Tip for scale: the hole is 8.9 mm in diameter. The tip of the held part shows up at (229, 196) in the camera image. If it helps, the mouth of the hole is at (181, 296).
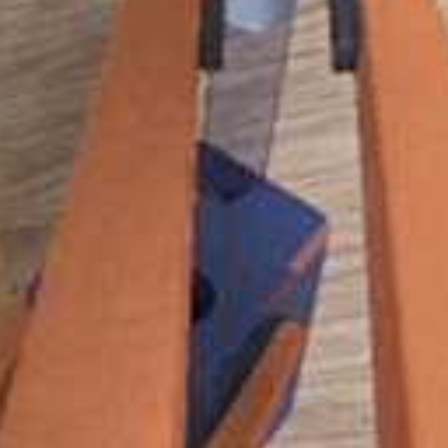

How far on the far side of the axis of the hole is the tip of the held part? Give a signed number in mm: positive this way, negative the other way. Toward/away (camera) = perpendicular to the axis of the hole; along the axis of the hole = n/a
9.3

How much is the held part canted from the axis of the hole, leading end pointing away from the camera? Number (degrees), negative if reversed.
1

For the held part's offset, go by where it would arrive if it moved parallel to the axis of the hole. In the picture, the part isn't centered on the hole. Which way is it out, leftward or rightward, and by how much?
Rightward, 5.5 mm

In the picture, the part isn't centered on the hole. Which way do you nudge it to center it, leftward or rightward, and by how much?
Leftward, 5.5 mm

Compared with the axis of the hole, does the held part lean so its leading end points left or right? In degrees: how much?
2° left

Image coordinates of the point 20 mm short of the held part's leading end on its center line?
(242, 102)

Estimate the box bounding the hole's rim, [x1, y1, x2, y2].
[146, 266, 216, 326]

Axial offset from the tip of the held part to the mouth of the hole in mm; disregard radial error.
10.3 mm

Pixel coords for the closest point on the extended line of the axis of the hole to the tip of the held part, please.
(181, 256)

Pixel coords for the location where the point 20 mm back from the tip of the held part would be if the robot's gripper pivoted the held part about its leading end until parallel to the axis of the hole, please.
(235, 100)

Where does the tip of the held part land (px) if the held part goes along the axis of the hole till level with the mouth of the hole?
(226, 237)
